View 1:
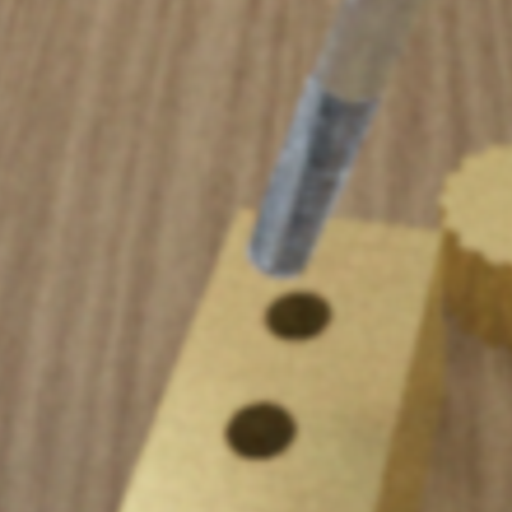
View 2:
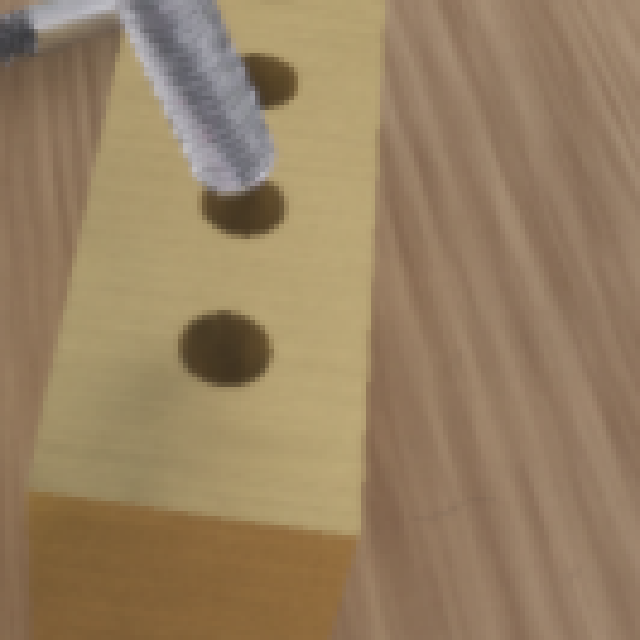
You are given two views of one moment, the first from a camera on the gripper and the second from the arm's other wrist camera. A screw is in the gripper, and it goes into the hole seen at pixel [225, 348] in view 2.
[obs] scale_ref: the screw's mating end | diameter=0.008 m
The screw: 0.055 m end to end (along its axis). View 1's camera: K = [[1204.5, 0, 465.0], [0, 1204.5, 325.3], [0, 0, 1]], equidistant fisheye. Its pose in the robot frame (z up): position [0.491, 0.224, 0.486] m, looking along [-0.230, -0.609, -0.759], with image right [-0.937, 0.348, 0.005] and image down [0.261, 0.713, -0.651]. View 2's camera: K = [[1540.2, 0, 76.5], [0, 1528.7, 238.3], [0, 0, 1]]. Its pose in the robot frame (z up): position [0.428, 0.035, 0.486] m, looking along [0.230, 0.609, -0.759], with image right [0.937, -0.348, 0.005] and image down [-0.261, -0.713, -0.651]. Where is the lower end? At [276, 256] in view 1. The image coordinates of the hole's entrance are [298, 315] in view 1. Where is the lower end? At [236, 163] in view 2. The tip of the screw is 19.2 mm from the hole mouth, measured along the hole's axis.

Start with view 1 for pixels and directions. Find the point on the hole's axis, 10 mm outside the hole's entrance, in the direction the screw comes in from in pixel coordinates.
[290, 265]
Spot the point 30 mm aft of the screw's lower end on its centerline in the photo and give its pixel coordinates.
[352, 71]
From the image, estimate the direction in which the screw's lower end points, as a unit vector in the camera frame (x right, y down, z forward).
[-0.37, 0.60, 0.71]
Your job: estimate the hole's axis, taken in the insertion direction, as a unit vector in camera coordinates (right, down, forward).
[-0.01, 0.65, 0.76]
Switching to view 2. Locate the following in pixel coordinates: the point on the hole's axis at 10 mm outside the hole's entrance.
[233, 286]
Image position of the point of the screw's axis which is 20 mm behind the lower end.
[168, 11]
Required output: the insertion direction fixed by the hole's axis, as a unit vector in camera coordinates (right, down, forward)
[-0.01, 0.65, 0.76]
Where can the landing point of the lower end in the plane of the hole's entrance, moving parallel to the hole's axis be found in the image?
[221, 291]
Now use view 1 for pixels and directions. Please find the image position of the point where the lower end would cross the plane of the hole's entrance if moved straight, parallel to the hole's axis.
[293, 357]
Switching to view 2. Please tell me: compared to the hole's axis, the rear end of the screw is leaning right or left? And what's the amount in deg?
Left, 21°
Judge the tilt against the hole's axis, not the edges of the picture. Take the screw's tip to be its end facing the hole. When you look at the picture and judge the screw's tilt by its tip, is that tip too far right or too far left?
The tip is too far right.
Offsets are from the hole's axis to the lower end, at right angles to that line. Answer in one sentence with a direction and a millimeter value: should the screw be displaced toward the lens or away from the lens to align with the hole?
It should be displaced 7.2 mm toward the lens.
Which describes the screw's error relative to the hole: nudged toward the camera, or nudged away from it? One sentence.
It's nudged away from the camera.
